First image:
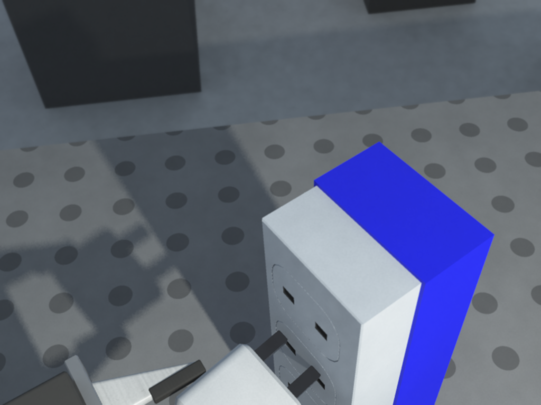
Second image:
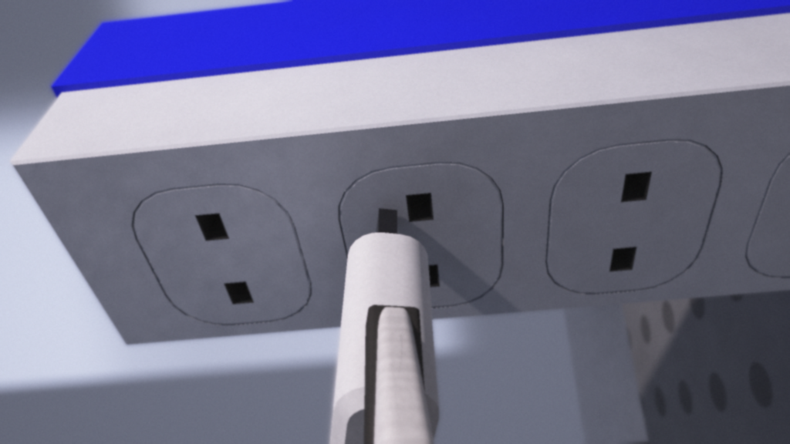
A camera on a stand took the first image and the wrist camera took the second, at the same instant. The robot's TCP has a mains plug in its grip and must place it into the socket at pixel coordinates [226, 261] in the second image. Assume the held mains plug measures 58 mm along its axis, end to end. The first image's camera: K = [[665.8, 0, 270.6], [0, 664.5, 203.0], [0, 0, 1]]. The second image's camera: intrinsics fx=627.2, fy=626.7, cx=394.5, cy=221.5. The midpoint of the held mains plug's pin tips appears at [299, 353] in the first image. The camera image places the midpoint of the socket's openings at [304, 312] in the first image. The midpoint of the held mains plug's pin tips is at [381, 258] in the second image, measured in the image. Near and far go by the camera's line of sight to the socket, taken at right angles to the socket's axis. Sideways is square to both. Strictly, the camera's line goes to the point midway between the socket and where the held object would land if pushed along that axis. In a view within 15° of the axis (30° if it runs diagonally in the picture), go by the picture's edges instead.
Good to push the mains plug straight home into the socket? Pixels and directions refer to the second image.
No. Tilt the mains plug's back end 6° away from the camera, pivoting on its tip. Turn it 13° counterclockwise, as seen from its back end. Shift the mains plug 35.4 mm left and 9.1 mm away from the camera. Then slide it straight in.
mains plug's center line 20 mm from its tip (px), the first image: [267, 381]
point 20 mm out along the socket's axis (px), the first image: [265, 338]
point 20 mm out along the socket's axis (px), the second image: [208, 328]
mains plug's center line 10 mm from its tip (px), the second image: [380, 286]
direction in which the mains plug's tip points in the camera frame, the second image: [0.00, -0.57, 0.82]
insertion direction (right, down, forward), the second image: [-0.02, -0.66, 0.75]
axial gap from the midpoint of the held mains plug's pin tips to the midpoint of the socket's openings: 1.7 mm
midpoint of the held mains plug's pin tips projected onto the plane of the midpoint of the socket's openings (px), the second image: [381, 253]
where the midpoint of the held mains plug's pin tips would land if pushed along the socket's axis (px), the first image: [302, 351]
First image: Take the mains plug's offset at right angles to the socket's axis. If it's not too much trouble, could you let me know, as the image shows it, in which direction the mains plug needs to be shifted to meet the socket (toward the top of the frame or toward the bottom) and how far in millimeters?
Toward the top of the frame, 13.1 mm
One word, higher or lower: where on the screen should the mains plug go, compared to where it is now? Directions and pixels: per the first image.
higher
